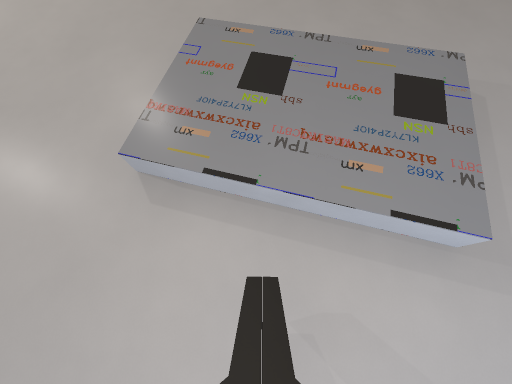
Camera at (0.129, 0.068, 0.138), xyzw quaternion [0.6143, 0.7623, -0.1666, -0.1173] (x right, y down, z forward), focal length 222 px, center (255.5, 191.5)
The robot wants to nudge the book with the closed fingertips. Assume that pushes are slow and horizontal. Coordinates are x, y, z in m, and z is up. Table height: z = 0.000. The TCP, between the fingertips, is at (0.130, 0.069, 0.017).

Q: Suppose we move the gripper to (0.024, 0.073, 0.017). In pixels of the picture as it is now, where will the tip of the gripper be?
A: (300, 125)

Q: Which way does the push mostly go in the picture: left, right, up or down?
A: up

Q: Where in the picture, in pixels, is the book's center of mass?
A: (303, 111)

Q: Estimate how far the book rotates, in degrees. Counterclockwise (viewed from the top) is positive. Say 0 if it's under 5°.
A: 0
